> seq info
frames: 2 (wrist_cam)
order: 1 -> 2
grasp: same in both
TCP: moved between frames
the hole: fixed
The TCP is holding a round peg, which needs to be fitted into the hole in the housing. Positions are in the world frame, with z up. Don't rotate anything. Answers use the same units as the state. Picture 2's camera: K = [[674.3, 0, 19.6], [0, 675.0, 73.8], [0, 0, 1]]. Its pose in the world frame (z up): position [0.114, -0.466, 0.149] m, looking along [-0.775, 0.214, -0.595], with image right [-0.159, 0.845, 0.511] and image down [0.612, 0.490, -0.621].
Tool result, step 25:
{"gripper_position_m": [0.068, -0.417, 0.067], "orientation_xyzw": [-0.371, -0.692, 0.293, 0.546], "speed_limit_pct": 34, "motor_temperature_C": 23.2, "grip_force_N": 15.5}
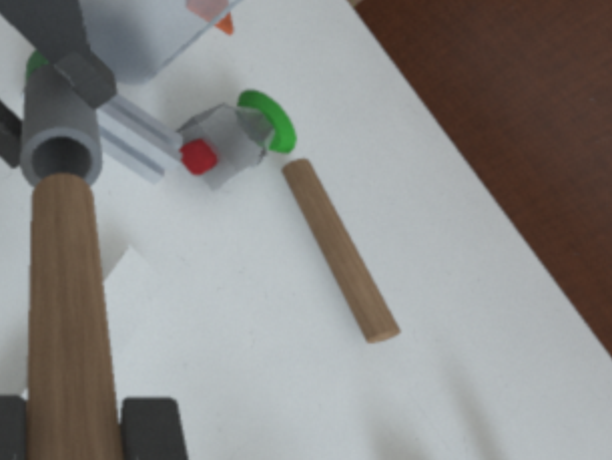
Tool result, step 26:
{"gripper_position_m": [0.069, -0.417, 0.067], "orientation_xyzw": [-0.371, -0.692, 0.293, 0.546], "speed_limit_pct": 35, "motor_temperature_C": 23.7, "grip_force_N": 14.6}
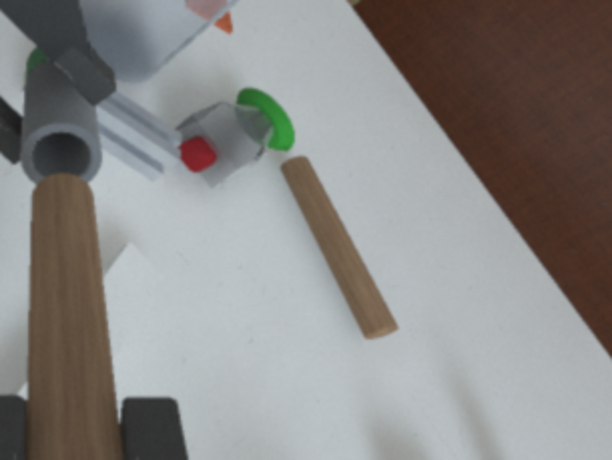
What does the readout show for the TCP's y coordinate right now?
-0.417
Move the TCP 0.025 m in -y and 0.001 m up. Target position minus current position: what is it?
[0.000, -0.025, 0.001]
